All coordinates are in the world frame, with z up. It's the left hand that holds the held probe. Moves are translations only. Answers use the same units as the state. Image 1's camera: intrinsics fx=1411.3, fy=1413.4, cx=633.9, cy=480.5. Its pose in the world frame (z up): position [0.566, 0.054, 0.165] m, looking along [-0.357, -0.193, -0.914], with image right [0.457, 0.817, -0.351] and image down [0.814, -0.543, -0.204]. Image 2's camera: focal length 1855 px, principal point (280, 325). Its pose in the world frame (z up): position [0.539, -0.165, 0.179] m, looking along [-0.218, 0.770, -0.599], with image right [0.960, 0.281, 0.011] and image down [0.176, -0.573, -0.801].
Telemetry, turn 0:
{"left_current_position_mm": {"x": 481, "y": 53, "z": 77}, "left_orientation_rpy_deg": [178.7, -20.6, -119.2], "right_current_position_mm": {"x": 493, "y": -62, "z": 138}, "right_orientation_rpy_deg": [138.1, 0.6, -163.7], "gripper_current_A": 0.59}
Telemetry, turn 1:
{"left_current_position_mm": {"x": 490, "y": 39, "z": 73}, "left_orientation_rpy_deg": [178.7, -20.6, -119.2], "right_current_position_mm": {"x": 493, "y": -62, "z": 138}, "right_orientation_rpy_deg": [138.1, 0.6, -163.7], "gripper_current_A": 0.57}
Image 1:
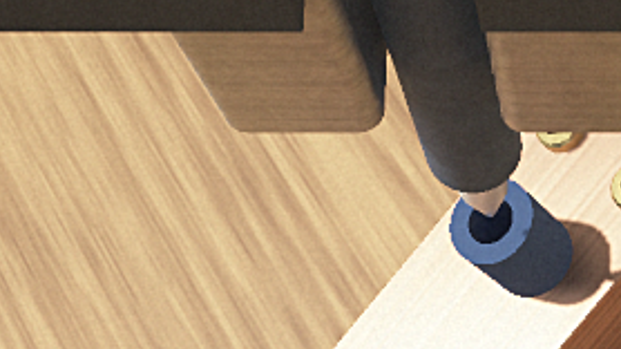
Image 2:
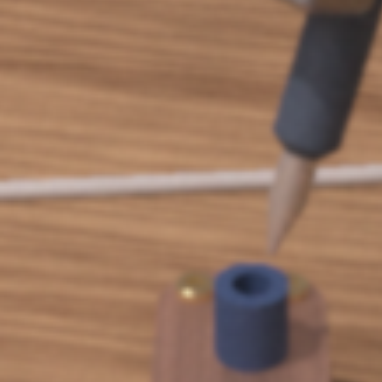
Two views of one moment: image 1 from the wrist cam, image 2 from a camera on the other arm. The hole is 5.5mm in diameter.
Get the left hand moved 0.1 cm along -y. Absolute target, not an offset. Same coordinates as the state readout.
{"x": 490, "y": 38, "z": 73}
